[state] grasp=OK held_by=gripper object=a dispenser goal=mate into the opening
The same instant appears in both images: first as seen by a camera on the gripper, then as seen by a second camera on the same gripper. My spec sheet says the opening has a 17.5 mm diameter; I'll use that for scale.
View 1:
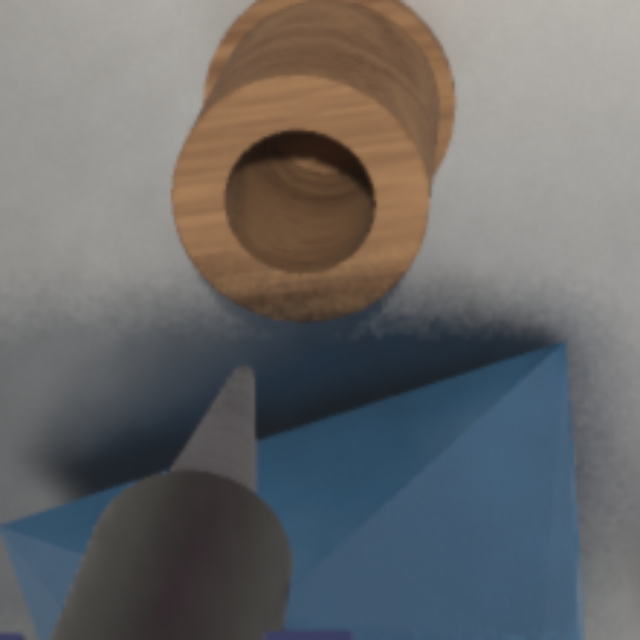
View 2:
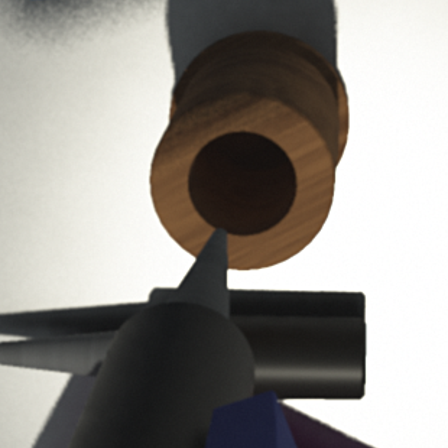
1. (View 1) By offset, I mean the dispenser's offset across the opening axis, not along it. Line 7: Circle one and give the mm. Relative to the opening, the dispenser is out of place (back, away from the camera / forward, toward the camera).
Back, away from the camera, 5 mm
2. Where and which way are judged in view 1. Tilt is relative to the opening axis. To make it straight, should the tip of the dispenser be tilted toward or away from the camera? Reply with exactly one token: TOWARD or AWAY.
TOWARD
